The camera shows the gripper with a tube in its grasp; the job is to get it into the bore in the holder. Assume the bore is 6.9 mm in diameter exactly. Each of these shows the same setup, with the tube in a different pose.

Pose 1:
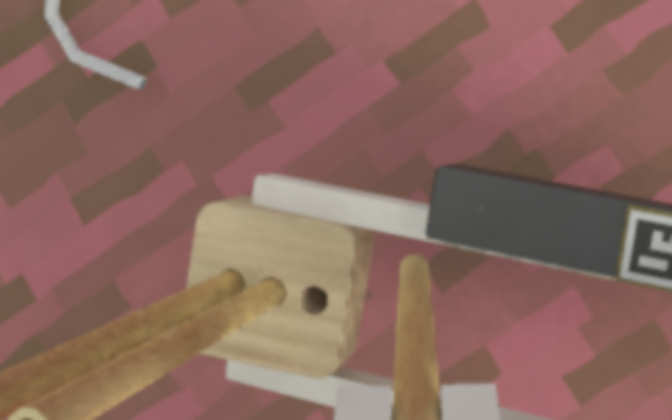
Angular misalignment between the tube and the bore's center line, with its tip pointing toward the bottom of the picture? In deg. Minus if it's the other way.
-1
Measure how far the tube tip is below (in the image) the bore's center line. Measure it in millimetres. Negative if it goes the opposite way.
-9
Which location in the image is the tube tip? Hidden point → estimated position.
(414, 268)

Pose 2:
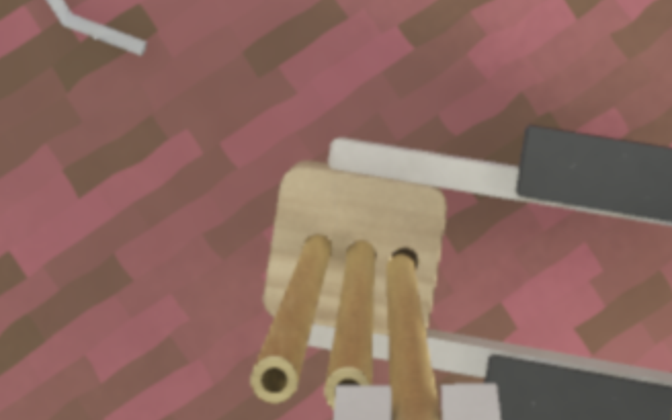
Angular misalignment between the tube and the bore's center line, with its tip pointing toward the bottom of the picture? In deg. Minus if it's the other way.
0
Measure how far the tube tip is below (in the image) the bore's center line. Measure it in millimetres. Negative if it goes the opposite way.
0
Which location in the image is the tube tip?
(400, 269)

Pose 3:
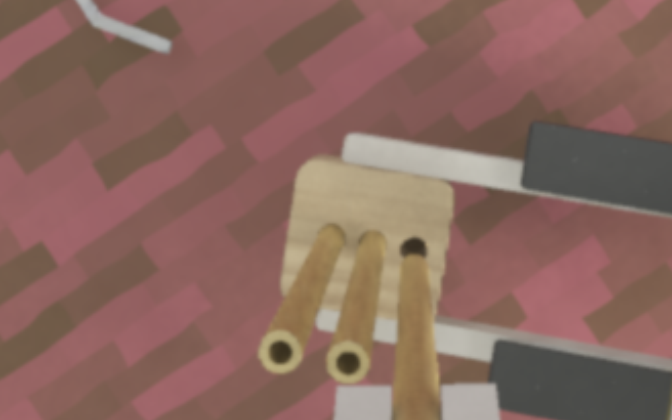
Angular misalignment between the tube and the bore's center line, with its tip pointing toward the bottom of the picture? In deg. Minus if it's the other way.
0
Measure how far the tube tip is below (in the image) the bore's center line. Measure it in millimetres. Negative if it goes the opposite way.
0
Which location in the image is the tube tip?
(414, 268)

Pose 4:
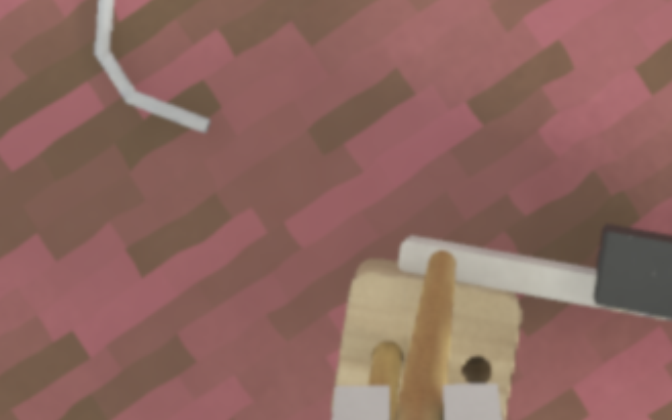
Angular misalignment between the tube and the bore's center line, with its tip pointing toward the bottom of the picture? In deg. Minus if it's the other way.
0
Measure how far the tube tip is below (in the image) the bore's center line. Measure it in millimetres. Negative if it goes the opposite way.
-25
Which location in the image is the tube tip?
(442, 264)
